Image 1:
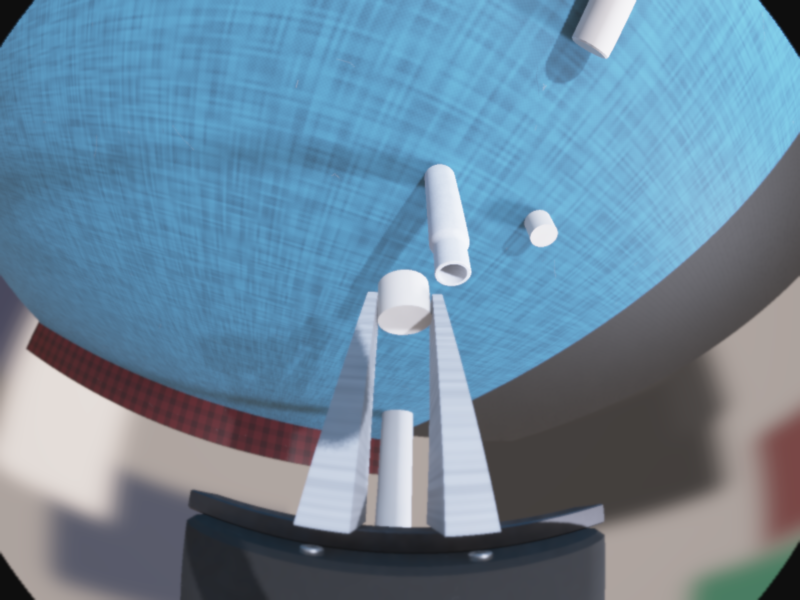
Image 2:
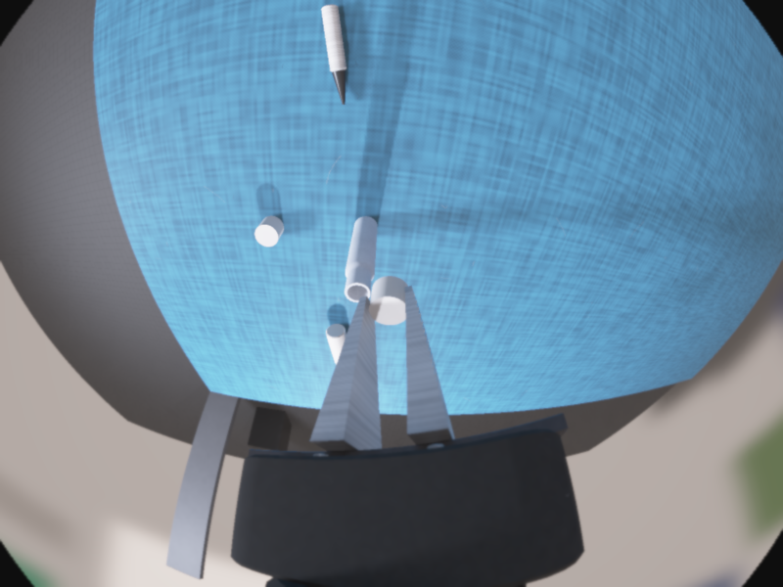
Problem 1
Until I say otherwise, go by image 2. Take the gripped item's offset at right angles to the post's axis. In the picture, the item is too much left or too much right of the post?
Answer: Too much right
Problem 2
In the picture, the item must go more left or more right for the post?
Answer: More left
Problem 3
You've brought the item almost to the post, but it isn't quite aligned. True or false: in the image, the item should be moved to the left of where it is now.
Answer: True
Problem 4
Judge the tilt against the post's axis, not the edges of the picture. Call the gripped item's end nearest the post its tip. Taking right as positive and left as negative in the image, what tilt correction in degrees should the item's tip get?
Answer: -4°
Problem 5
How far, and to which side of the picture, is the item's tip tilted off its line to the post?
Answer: 4° to the right
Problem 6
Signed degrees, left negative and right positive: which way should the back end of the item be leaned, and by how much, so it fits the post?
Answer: +4°
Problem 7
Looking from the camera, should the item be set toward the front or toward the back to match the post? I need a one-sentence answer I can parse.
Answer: It should be set toward the back.
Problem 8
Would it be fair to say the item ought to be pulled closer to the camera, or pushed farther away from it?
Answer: pushed
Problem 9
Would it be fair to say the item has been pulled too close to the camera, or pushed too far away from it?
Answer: pulled
